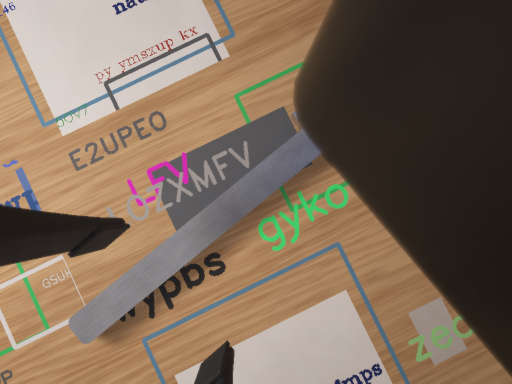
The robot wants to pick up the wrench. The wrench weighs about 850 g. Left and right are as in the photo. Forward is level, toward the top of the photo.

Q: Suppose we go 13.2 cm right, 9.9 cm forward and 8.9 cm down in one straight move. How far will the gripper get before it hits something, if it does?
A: All the way
